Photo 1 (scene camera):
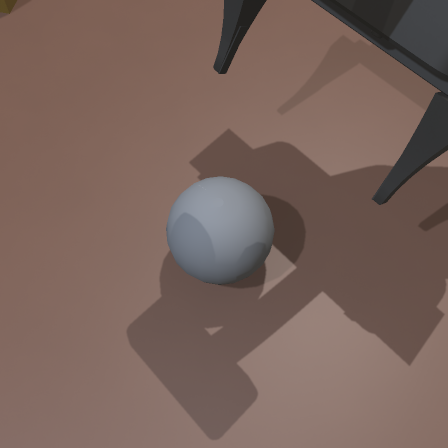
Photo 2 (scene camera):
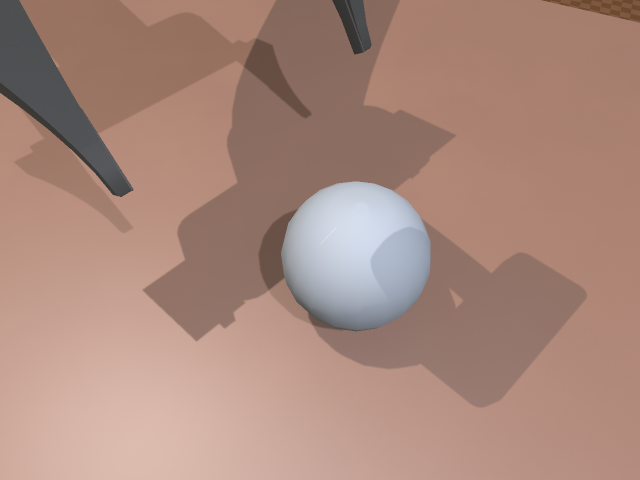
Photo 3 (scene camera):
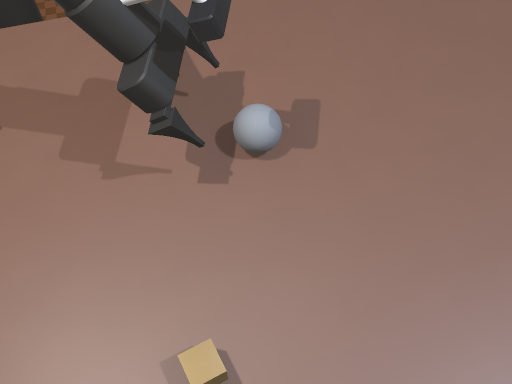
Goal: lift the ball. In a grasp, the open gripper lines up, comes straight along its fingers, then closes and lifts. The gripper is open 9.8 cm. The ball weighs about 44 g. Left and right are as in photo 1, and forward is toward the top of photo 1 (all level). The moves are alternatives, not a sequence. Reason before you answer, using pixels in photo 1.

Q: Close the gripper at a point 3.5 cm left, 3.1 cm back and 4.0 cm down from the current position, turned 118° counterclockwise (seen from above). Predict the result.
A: Open fingertips: (183, 323) and (252, 157)
Their height above the table: 2.0 cm
Way in: clear.
The fingers overlap it by 3.1 cm from their tips.
Width at the pads: 5.1 cm
Once gripped, the pads press on it about 10° from head-on.
Weight: about 44 g
Center of mass: (220, 230)
The pads can hold that.
Answer: It's held firmly, and lifts cleanly.

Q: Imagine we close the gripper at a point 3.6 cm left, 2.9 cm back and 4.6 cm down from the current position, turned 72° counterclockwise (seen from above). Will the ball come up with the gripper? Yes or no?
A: Open fingertips: (127, 274) and (306, 201)
Their height above the table: 1.4 cm
Way in: clear.
The fingers overlap it by 3.3 cm from their tips.
Width at the pads: 5.0 cm
Once gripped, the pads press on it about 10° from head-on.
Weight: about 44 g
Center of mass: (220, 230)
The pads can hold that.
Answer: Yes

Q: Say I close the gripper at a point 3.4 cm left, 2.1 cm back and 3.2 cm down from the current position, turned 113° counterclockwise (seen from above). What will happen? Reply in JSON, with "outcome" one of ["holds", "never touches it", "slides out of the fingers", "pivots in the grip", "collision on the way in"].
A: Open fingertips: (176, 291) and (260, 133)
Their height above the table: 2.9 cm
Way in: clear.
The fingers overlap it by 2.1 cm from their tips.
Width at the pads: 4.9 cm
Once gripped, the pads press on it about 15° from head-on.
Weight: about 44 g
Center of mass: (220, 230)
The pads can hold that.
Answer: {"outcome": "holds"}
